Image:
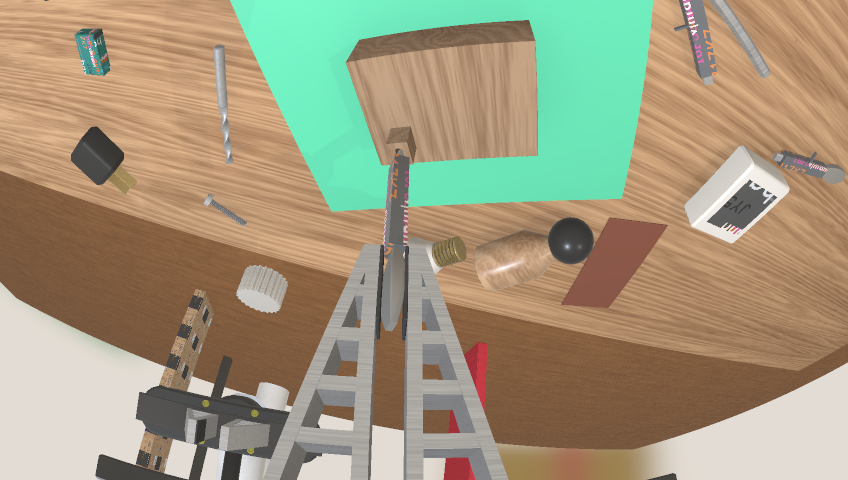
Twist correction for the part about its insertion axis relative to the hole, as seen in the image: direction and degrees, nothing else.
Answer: counterclockwise 30°

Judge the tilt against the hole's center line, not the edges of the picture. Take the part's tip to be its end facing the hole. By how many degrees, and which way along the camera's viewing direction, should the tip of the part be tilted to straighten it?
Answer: 3° toward the camera

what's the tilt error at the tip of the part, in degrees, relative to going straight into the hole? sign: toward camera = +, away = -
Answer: -3°

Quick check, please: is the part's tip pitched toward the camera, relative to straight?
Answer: No

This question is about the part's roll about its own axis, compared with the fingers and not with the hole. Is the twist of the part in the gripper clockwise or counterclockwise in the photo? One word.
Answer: clockwise

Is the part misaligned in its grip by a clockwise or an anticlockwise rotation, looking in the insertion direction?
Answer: Clockwise

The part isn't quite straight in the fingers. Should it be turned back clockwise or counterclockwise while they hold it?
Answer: It should be turned back counterclockwise, 14 degrees.

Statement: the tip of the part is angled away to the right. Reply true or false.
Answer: false

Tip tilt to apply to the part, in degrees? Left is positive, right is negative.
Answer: -6°

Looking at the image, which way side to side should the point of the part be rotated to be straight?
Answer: Right
